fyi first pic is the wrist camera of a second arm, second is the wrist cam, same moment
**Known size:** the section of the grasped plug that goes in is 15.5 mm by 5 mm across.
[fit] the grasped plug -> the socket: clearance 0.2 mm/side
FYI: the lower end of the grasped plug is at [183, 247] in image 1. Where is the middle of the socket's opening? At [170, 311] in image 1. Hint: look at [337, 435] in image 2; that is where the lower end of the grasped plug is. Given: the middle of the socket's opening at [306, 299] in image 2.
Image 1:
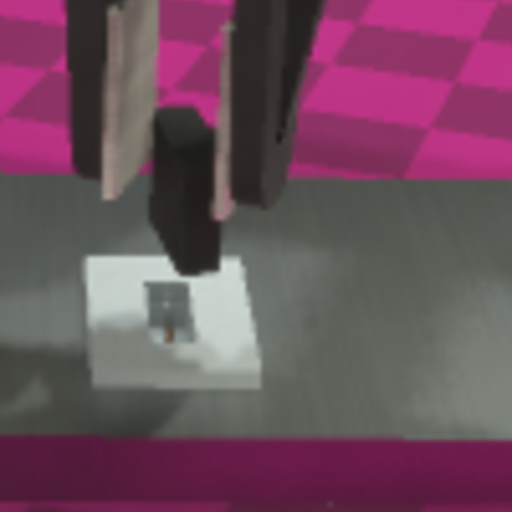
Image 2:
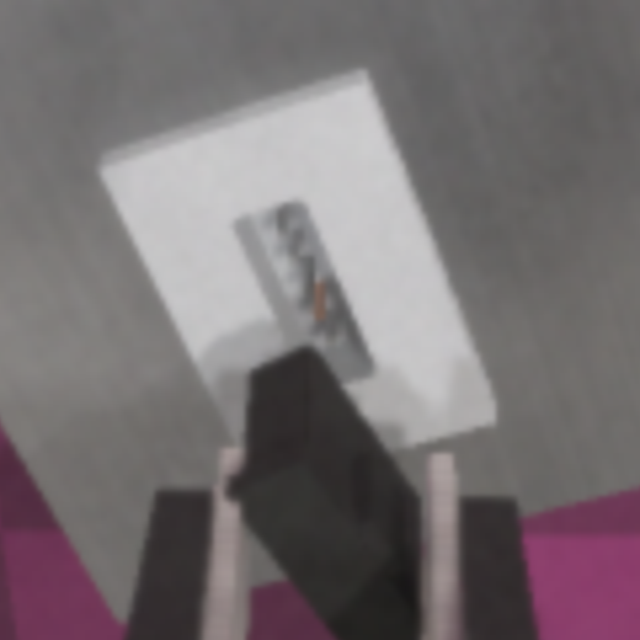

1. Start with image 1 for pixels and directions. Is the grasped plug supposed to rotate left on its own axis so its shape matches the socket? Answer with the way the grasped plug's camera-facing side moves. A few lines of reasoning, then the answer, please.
Across its leading end, its midline runs from [162, 248] to [204, 245]
Matched to the socket, that would run from [161, 246] to [204, 247]
So it's rolled about 10° right
So: Yes
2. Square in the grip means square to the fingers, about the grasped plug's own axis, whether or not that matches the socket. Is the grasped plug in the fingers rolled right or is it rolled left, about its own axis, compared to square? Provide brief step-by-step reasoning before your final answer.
Across its leading end, its midline runs from [162, 248] to [204, 245]
Square in the fingers, that would run from [162, 243] to [203, 250]
So it's rolled about 31° right
So: Right
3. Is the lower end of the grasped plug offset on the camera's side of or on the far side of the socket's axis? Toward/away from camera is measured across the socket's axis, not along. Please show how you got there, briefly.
Image 1: leading end at [183, 247], socket at [170, 311]
Image 2: leading end at [337, 435], socket at [306, 299]
Let g be the gap along the axis, d the offset away from image 1's camera, and s the offset to the right in image 1
s ≈ 1.2 mm
In image 1 it looks 7.5 mm out along the axis: 0.89 g + 0.45 d = 7.5
In image 2 it looks 9.1 mm out along the axis: 0.54 g - 0.8 d - 0.26 s = 9.1
Solving: g = 10.7 mm, d = -4.5 mm
So: Camera's side
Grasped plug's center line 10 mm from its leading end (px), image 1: [187, 168]
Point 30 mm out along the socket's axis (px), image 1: [181, 77]
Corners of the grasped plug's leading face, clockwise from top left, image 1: [147, 220], [188, 217], [220, 275], [177, 277]
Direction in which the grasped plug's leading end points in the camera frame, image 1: [-0.04, 0.93, 0.37]
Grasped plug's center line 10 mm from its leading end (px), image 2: [334, 529]
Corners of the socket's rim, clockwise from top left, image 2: [229, 220], [303, 197], [379, 375], [309, 395]
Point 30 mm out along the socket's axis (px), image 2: [292, 576]
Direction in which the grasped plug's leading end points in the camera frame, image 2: [0.02, -0.71, 0.71]
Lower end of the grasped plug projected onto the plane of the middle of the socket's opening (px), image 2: [339, 347]
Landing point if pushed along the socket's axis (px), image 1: [179, 329]
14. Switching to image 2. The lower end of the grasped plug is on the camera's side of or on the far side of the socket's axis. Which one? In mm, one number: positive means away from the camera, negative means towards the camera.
+4.0
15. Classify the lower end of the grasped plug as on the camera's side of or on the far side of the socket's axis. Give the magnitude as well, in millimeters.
4.0 mm to the far side
